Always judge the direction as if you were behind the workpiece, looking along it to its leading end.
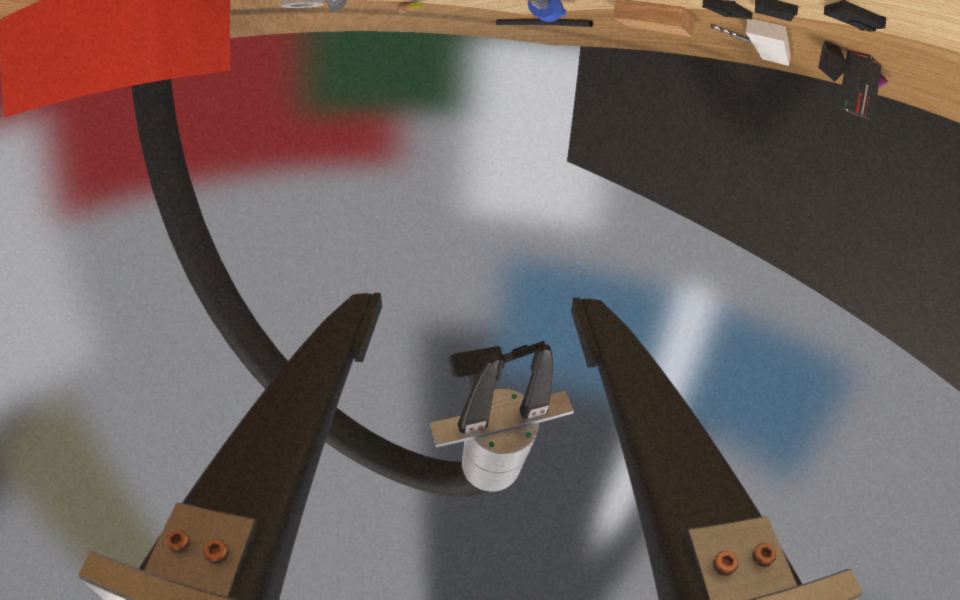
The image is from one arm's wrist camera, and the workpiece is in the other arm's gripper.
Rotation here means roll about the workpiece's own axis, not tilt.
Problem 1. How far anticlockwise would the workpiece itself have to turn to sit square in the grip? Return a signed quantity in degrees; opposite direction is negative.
7
